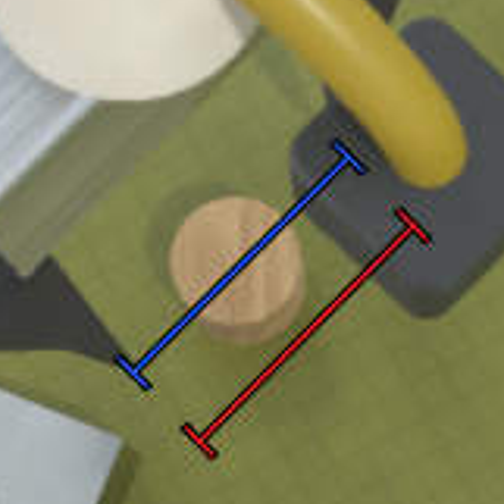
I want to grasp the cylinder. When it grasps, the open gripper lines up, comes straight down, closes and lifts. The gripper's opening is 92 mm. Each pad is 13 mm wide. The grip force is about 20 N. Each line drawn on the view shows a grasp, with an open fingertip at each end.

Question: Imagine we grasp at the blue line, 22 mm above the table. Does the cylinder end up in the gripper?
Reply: Yes
